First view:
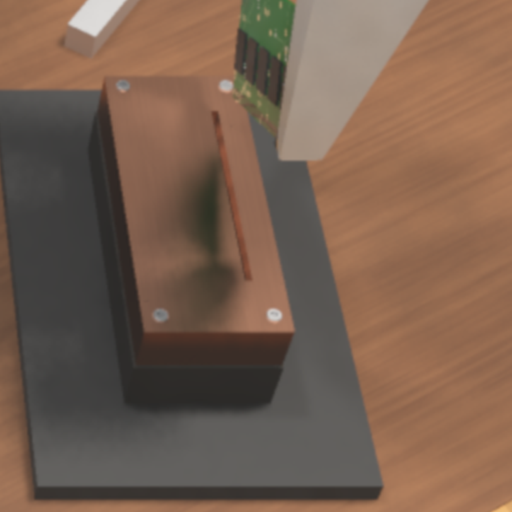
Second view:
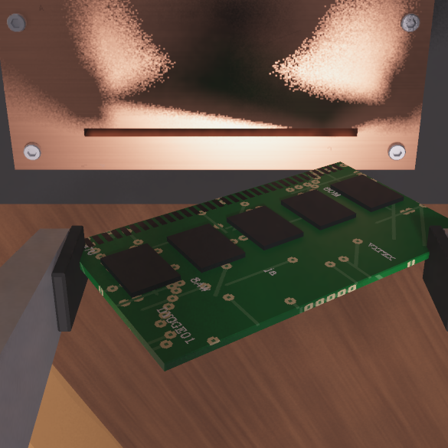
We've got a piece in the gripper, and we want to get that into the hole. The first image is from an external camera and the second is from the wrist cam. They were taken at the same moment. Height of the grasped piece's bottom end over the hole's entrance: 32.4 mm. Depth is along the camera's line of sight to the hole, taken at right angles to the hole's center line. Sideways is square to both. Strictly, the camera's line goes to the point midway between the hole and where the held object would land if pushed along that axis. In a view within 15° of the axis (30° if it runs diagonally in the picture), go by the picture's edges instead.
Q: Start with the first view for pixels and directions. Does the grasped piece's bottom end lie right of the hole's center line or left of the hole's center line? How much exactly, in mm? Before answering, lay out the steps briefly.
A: Leading end at (262,124), hole at (231,192)
Gap along the axis ≈ 32.4 mm
Pushed straight in, it lands at (241,193)
Its miss has a component of 10.3 px right
Scale that way ≈ 3.22 px/mm
Offset = 10.3 / 3.22 = 3.2 mm
Final answer: 3.2 mm right

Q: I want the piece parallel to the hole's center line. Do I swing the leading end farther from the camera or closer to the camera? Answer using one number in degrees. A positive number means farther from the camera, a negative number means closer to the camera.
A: 32

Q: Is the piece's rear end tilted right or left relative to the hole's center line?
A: left
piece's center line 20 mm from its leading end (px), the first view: (268,59)
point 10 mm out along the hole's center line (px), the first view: (237,172)
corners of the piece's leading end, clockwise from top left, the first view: (233,98), (238,98), (295,152), (289,152)
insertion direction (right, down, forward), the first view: [0.00, 0.62, 0.78]
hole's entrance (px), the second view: (220,132)
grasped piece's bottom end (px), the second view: (218,200)
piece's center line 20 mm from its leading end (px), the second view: (272,240)
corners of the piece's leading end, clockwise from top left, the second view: (71,241), (335,162), (335,168), (72,248)
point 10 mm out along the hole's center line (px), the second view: (220,147)
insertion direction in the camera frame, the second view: [0.00, -0.40, 0.92]
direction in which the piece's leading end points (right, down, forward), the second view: [-0.55, -0.34, 0.76]
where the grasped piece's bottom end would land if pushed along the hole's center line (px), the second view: (219,144)
